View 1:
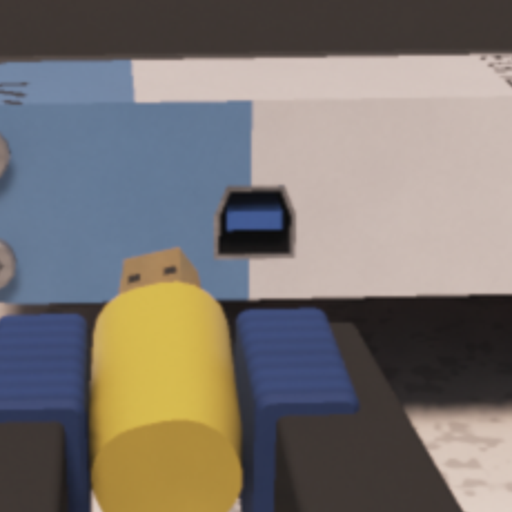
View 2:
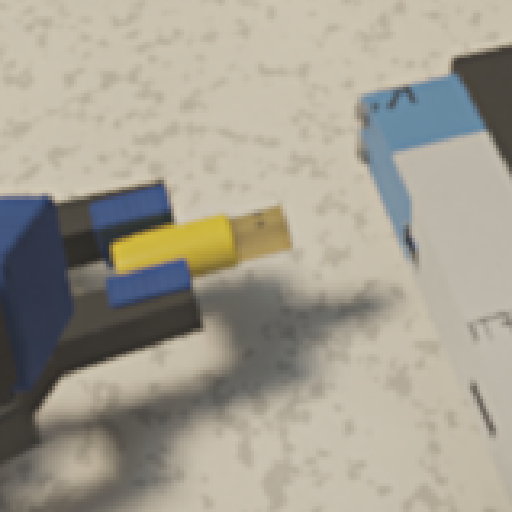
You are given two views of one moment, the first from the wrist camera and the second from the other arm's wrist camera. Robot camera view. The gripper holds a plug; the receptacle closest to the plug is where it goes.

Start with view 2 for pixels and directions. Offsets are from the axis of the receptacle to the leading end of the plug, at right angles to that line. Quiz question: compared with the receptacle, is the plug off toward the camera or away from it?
Away from it

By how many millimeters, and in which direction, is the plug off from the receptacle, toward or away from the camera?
5.2 mm away from the camera

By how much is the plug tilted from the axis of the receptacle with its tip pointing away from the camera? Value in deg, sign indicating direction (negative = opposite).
-2

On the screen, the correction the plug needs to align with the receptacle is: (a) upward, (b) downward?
(b) downward

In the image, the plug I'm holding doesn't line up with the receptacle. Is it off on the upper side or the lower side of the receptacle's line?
upper

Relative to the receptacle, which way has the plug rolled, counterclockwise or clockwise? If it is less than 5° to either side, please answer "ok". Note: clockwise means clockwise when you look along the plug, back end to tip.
counterclockwise

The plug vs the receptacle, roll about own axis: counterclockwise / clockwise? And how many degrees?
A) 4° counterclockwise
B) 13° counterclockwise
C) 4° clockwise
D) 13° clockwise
B

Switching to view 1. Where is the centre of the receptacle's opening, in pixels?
(255, 222)

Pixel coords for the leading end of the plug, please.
(159, 285)

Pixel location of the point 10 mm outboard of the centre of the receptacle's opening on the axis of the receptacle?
(263, 251)

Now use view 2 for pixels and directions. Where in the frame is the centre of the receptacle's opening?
(411, 244)

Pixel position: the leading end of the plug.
(287, 224)

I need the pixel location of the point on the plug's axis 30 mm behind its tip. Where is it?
(153, 260)

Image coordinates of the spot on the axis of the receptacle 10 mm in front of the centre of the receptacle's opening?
(367, 256)

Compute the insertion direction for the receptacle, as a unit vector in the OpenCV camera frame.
[0.93, -0.25, 0.27]

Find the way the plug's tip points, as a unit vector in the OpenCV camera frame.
[0.94, -0.26, 0.22]

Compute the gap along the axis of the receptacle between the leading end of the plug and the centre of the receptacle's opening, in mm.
24.3 mm

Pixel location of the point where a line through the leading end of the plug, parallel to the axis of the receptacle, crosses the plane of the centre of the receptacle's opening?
(393, 196)

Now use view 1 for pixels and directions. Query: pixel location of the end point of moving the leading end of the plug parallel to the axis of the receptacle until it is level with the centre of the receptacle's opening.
(152, 209)
